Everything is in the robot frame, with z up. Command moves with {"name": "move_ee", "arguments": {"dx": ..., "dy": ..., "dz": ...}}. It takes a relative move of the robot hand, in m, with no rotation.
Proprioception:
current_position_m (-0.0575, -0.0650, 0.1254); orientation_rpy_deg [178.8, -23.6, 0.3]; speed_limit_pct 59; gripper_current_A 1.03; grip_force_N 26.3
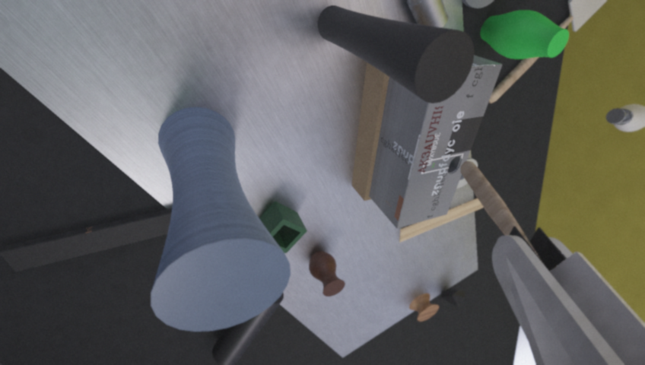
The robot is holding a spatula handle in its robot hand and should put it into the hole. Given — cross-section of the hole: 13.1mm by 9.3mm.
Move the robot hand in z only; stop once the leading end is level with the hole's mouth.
{"name": "move_ee", "arguments": {"dx": 0.0000, "dy": 0.0000, "dz": -0.0062}}
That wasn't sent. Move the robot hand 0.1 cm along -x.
{"name": "move_ee", "arguments": {"dx": -0.0010, "dy": 0.0000, "dz": 0.0000}}
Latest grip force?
26.3 N
